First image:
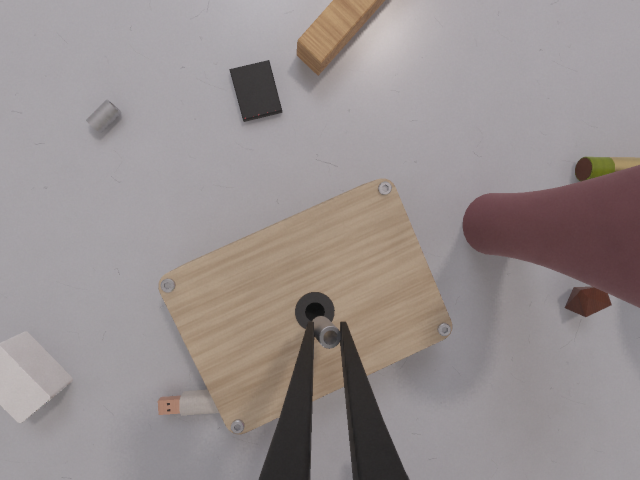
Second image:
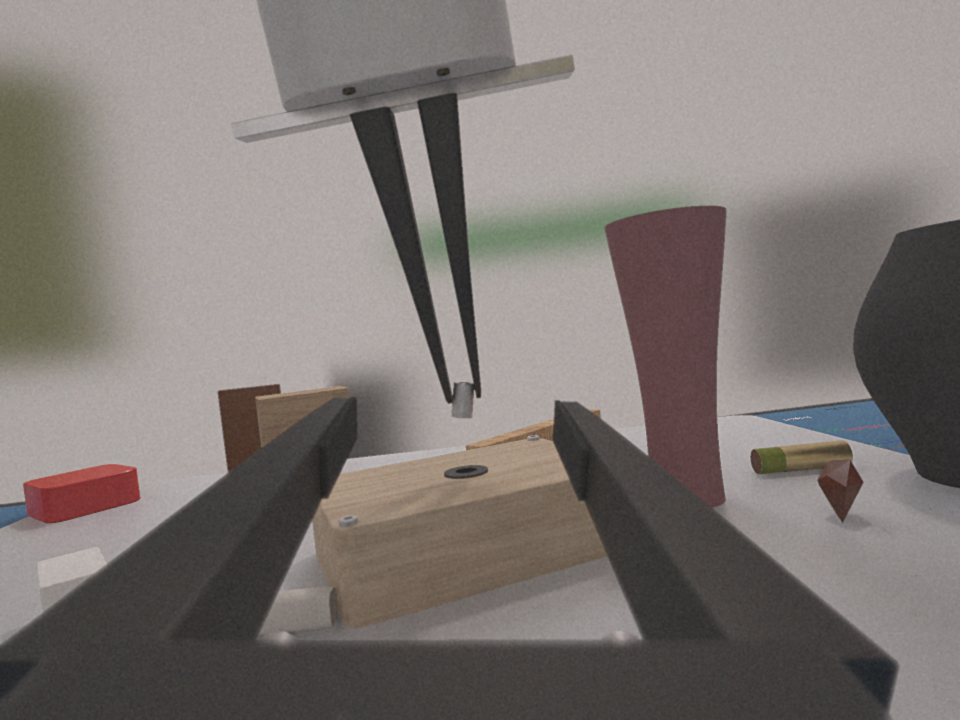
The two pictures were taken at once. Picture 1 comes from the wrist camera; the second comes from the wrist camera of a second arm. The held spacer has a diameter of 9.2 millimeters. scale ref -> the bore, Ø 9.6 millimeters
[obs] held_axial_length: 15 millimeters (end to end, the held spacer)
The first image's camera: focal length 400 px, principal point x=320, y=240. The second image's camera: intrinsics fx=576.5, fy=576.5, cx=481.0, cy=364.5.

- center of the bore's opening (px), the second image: x=466, y=470
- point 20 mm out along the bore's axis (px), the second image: x=461, y=425
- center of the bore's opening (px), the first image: x=314, y=312
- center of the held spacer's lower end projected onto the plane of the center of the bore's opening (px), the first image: x=316, y=312
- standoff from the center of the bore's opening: 0.024 m
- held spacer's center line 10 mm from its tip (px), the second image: x=463, y=394
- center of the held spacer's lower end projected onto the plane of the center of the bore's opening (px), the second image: x=467, y=470
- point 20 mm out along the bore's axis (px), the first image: x=318, y=323
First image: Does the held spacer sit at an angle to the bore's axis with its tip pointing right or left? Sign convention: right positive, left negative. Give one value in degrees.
-10
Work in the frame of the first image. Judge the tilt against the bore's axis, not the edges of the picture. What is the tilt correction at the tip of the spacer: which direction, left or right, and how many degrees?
Right, 10°
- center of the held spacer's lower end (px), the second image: x=461, y=416
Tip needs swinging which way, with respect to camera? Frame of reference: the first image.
Away from the camera.
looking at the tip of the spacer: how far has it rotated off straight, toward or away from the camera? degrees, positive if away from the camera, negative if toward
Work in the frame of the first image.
-3°
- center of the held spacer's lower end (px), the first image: x=320, y=326
